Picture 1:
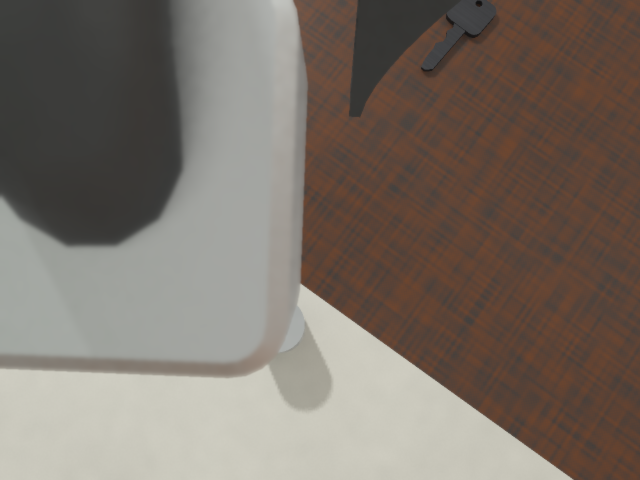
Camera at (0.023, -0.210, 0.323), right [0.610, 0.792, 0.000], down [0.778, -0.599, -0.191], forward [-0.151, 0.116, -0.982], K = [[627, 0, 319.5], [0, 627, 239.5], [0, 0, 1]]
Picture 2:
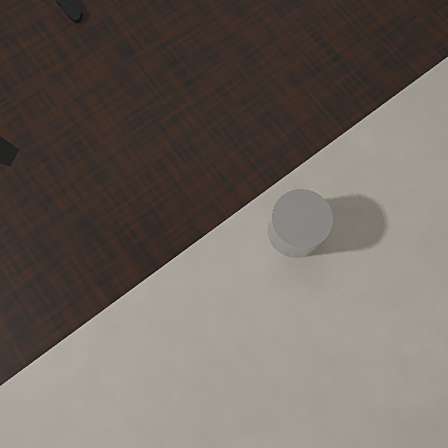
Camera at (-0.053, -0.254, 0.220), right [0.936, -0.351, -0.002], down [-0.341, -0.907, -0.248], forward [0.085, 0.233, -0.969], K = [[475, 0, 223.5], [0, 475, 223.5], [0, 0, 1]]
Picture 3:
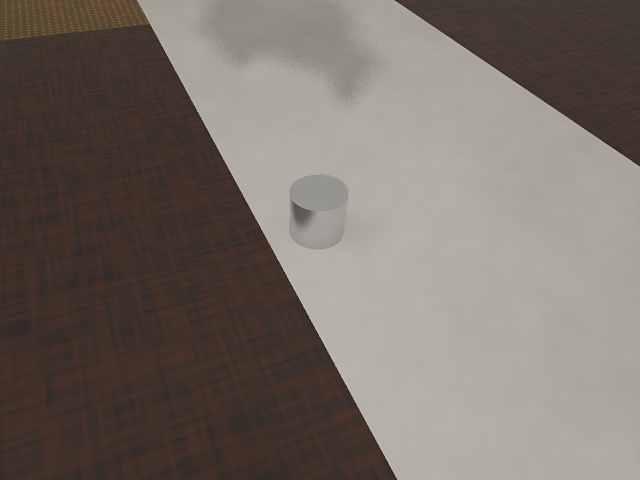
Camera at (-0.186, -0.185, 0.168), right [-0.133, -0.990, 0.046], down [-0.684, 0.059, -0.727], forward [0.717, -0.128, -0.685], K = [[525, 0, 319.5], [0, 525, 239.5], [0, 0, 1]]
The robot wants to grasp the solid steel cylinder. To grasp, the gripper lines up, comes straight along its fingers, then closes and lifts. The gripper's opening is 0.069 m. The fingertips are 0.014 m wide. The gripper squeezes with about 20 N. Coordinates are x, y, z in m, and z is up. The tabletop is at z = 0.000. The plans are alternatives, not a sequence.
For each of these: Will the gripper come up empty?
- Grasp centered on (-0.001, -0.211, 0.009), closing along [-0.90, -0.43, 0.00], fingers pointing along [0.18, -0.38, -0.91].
No
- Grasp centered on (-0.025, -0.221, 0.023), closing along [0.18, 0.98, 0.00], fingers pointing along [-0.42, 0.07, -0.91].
Yes
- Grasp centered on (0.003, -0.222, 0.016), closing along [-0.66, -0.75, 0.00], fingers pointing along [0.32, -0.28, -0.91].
No
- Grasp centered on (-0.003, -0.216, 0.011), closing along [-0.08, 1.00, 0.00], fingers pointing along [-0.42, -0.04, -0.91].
No
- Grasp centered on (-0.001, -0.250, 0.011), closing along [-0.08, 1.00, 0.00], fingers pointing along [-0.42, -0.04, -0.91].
Yes
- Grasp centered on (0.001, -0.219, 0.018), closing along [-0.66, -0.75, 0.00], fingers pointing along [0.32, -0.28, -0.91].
No
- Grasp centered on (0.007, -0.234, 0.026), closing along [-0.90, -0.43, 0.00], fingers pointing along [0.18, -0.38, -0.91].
Yes
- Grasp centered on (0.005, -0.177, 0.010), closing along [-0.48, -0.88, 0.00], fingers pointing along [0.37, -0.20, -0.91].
Yes
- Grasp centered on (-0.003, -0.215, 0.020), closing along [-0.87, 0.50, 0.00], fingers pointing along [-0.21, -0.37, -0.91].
No
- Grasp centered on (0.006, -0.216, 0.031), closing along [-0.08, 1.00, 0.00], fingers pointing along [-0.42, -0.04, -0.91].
Yes
